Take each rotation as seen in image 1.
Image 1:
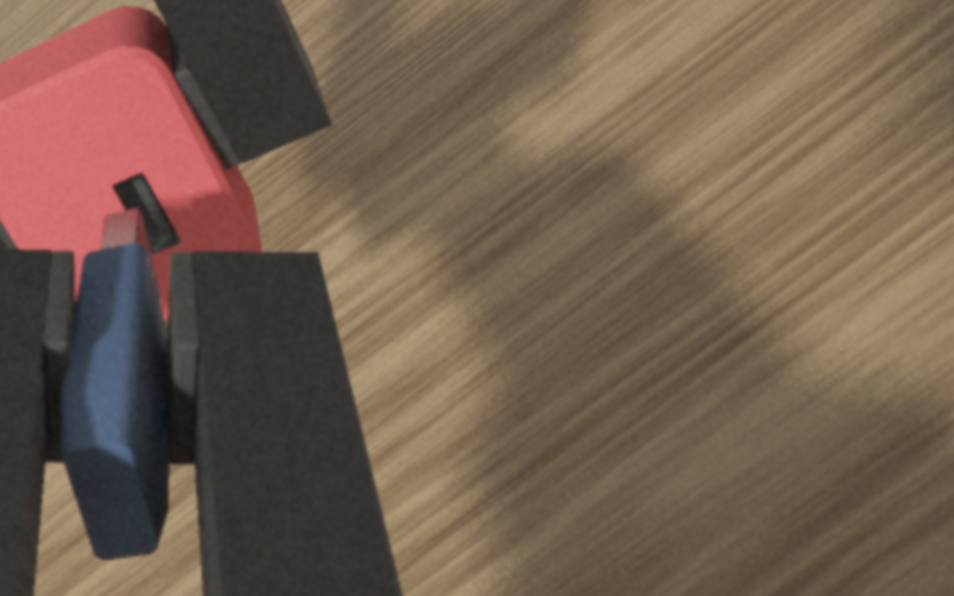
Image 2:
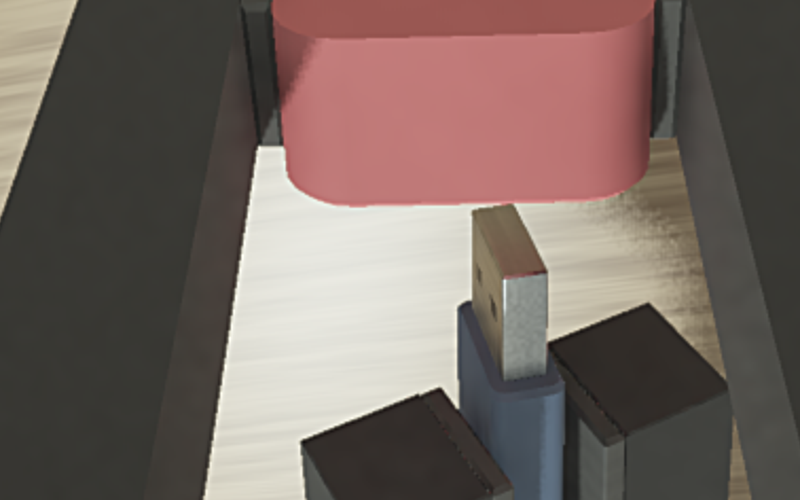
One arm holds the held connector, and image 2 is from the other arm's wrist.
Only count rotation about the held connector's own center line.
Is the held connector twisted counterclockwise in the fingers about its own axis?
Yes
